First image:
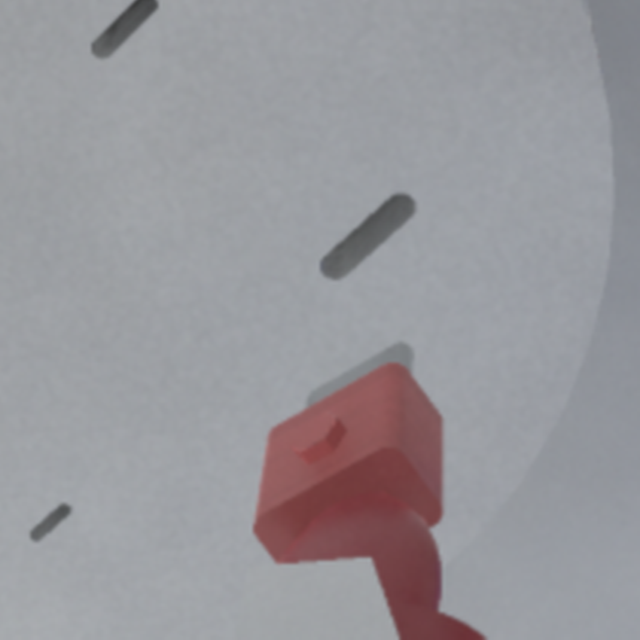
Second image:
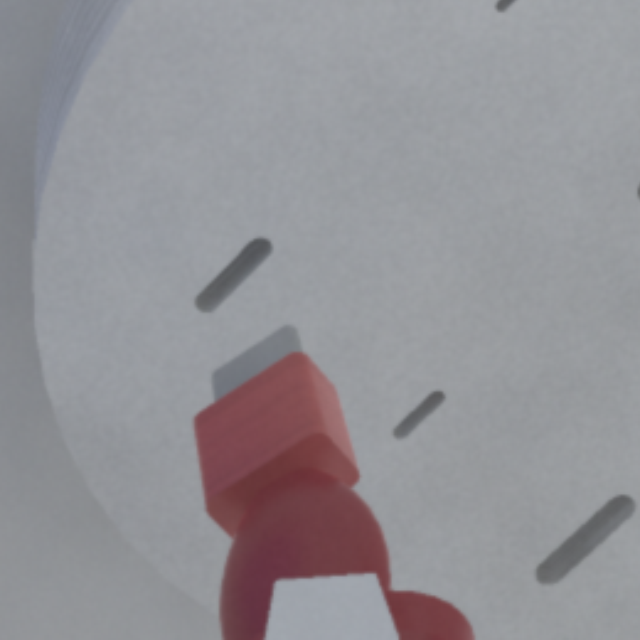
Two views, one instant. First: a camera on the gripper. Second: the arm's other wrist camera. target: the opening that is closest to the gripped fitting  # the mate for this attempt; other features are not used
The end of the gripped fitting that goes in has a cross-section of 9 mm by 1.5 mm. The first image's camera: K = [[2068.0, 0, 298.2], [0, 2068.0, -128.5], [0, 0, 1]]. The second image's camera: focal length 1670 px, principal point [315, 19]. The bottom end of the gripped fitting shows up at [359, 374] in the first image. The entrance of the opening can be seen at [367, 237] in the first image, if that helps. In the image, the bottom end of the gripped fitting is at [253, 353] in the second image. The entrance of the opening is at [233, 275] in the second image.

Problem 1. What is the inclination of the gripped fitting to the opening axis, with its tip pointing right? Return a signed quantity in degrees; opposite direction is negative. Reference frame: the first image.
+1
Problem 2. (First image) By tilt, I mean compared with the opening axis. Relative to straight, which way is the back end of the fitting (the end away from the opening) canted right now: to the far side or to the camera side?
Camera side
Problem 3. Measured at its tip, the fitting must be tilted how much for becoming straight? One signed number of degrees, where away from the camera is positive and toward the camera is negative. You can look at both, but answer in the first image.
-3°
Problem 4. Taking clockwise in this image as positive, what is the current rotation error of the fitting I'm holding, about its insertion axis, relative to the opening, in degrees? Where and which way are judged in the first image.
+12°
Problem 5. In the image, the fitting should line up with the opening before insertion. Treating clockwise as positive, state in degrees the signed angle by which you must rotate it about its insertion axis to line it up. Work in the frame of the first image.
-12°
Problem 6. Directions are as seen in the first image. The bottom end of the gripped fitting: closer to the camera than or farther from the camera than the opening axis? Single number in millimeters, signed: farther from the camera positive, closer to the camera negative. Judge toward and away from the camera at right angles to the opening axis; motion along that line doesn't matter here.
+1.8
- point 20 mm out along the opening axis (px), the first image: [361, 381]
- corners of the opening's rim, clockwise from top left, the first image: [313, 265], [399, 187], [422, 207], [336, 285]
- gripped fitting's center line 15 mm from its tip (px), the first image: [349, 494]
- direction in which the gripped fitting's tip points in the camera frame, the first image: [0.07, -0.28, 0.96]
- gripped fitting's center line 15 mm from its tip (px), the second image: [277, 467]
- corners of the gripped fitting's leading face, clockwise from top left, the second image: [209, 373], [288, 322], [297, 333], [219, 384]
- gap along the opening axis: 16.5 mm
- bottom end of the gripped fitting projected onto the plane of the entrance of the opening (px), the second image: [235, 259]
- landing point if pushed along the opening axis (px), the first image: [365, 256]
